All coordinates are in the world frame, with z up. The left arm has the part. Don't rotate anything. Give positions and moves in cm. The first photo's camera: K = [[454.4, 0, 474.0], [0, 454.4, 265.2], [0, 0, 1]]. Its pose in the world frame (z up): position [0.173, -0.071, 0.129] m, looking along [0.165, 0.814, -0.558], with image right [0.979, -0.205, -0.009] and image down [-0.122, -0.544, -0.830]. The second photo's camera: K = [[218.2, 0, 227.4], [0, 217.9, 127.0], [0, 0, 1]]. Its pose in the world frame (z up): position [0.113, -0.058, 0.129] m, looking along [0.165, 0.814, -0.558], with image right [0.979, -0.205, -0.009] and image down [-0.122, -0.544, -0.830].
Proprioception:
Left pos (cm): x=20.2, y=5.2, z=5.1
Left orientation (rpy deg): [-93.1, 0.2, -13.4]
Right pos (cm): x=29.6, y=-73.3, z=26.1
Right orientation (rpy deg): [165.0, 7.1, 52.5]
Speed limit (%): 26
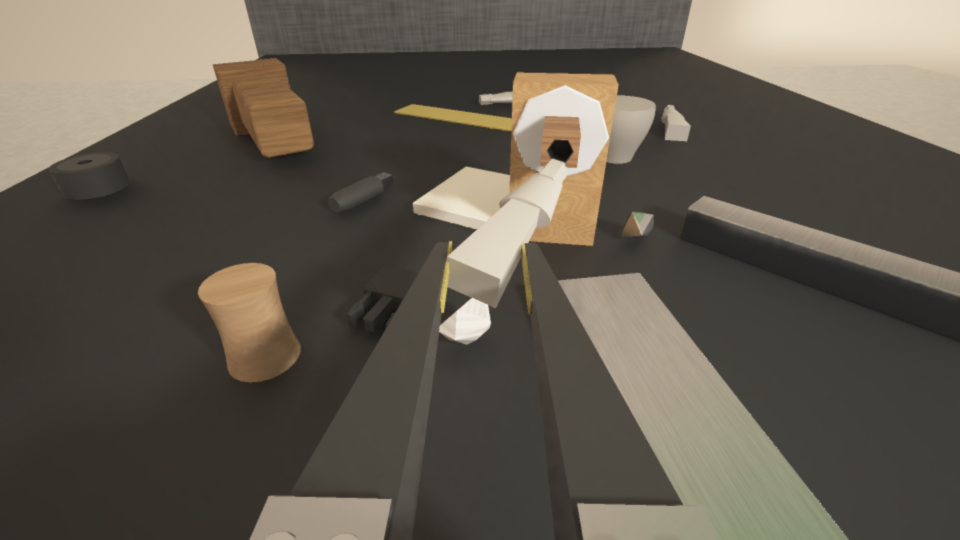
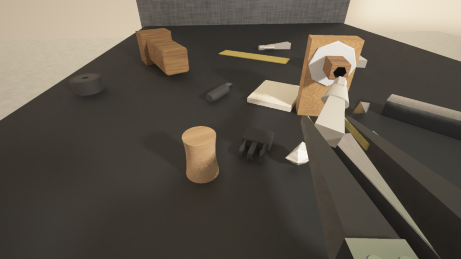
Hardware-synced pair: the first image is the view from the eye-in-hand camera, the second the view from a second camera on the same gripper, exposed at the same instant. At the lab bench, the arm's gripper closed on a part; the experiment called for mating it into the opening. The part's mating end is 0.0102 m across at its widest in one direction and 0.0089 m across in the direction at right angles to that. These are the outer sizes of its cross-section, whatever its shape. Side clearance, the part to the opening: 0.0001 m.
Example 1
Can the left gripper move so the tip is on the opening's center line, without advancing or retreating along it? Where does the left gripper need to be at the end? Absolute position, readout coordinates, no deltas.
x=20.3, y=5.2, z=5.5
